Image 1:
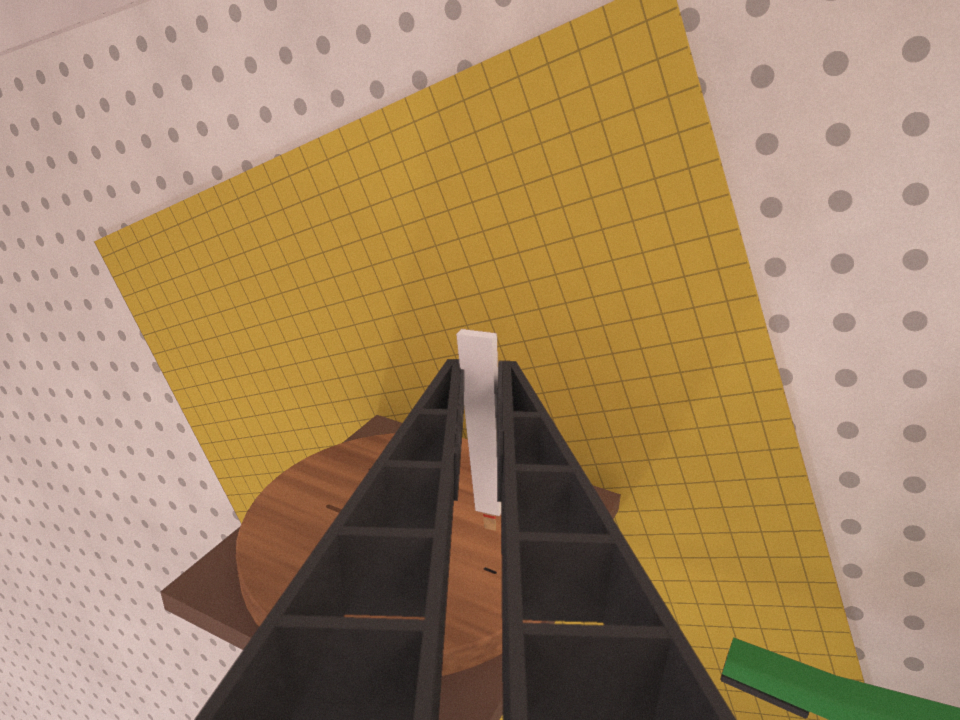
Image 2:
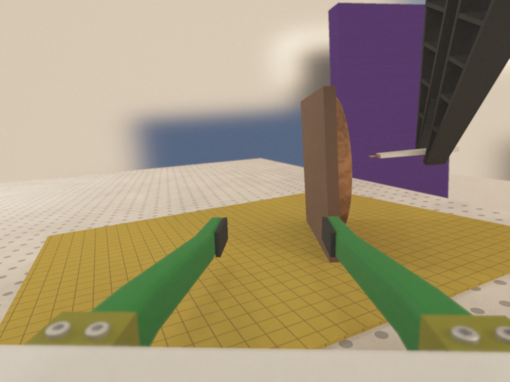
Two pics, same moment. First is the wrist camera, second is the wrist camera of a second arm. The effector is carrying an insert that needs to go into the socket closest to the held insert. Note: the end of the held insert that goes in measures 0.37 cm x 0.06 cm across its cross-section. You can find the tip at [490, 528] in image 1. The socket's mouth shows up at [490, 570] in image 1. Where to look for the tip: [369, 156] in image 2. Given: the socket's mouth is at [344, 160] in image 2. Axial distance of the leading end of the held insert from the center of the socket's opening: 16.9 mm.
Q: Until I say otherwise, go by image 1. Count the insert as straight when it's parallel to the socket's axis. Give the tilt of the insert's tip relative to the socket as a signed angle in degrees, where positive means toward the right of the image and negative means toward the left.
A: +5°

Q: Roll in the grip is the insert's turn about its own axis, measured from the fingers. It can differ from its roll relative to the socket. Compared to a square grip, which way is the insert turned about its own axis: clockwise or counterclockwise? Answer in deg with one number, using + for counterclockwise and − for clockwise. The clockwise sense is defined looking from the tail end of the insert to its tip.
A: -23

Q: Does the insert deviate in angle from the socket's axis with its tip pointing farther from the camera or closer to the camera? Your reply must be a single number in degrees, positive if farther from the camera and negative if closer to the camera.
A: -2

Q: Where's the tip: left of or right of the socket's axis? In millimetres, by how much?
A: 0.5 mm left
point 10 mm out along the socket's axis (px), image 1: [491, 544]
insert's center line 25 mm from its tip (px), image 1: [485, 454]
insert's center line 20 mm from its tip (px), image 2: [397, 153]
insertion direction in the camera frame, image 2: [-1.00, 0.07, 0.02]
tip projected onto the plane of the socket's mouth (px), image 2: [344, 158]
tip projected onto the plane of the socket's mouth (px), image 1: [488, 573]

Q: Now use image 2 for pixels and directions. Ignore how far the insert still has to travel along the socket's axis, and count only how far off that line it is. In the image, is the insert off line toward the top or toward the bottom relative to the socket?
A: Toward the top
